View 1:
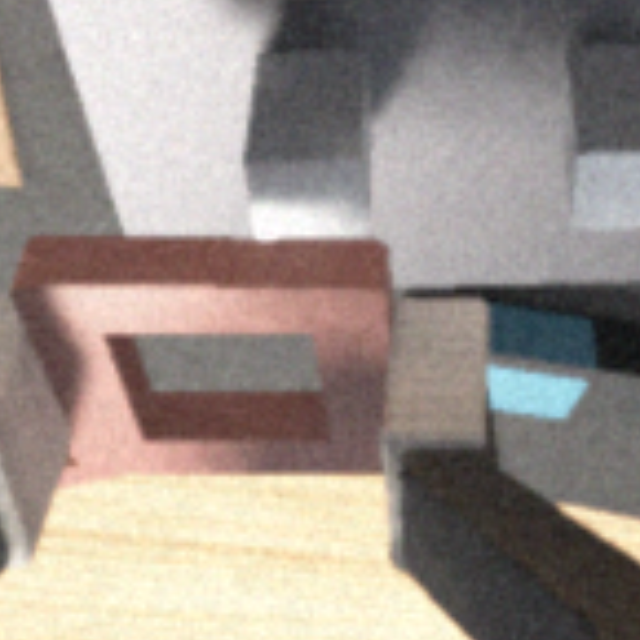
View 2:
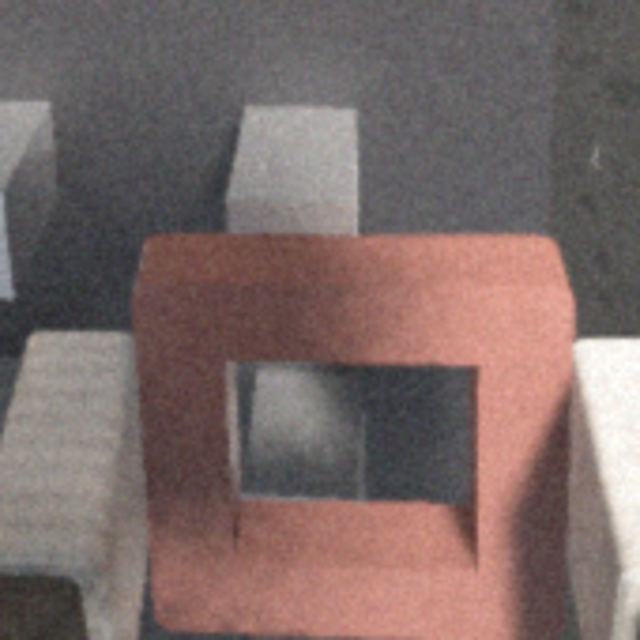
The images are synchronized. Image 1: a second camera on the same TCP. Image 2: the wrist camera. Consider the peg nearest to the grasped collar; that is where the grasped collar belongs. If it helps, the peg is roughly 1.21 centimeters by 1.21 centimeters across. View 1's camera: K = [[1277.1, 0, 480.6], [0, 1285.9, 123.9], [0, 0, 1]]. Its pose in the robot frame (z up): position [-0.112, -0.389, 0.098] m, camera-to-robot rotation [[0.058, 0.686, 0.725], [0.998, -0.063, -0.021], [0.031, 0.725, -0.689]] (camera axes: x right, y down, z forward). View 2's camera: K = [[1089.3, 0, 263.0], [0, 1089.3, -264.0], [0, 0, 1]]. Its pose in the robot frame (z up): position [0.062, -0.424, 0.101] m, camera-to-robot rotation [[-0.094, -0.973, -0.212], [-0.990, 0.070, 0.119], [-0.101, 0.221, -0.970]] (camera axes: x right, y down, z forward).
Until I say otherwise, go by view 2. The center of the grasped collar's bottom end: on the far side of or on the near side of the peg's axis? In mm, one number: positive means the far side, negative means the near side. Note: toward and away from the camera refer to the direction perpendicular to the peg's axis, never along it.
-0.5

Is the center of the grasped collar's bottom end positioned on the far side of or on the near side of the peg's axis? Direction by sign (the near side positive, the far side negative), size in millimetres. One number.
0.5

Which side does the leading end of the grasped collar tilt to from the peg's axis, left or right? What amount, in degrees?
left, 2°

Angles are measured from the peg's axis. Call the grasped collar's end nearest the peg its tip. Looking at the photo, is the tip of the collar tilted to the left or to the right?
To the left.
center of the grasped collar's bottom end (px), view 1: [231, 339]
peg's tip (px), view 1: [307, 199]
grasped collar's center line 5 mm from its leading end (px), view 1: [223, 384]
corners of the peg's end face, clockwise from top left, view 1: [242, 162], [361, 159], [368, 234], [257, 237]
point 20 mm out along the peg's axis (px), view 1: [294, 361]
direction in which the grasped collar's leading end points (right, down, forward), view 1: [0.01, -0.73, 0.69]
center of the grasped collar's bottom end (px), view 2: [352, 406]
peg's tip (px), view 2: [291, 256]
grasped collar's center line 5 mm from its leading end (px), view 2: [353, 460]
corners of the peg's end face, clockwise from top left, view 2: [226, 199], [353, 203], [355, 313], [232, 307]
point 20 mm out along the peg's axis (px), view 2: [272, 430]
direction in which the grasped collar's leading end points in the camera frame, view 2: [0.06, -0.22, 0.97]
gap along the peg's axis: 17.3 mm
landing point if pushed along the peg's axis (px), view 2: [356, 259]
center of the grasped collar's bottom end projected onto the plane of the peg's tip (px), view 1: [248, 200]

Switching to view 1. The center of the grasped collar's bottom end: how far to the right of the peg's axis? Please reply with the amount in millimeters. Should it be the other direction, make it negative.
-6.1

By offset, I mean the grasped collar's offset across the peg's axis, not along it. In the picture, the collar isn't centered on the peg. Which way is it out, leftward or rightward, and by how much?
Leftward, 6.1 mm
